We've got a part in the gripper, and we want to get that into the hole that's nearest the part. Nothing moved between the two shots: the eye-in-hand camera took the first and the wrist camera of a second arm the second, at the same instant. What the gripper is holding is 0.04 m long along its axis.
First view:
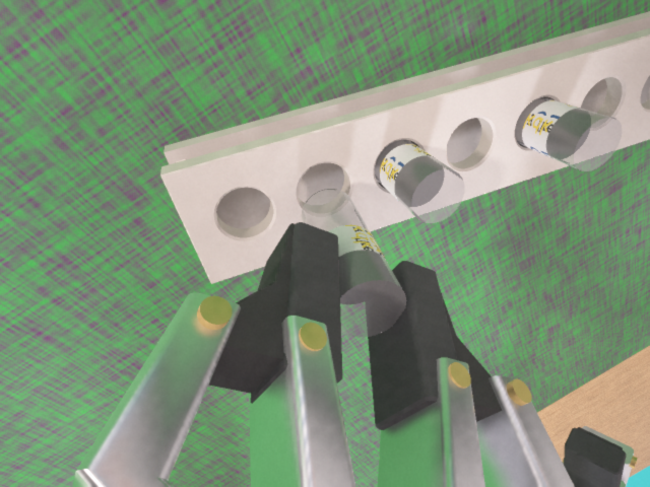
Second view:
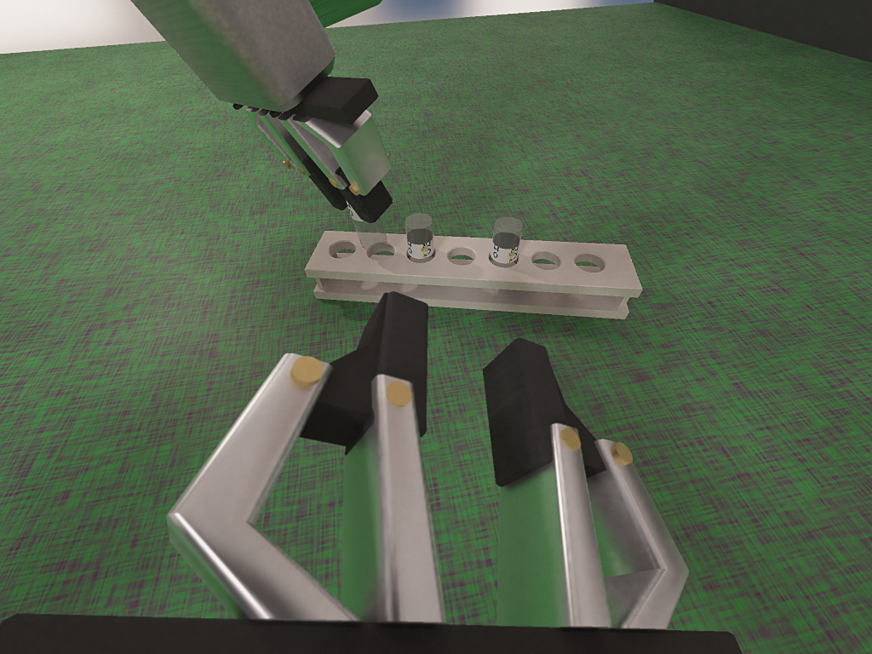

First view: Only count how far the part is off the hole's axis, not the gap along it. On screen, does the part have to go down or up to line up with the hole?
Up
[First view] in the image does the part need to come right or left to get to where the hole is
right
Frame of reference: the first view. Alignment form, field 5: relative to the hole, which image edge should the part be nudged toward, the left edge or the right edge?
Right edge
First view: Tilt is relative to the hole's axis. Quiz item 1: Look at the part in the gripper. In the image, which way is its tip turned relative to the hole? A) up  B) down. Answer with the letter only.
A
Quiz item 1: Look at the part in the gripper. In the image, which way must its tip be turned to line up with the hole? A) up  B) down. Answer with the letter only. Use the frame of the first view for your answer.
B
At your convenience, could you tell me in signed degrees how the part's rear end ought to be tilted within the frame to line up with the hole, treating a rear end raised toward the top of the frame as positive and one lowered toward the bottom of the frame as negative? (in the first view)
+2°
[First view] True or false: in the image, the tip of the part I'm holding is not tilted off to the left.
True
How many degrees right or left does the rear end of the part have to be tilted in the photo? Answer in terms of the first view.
5° right.
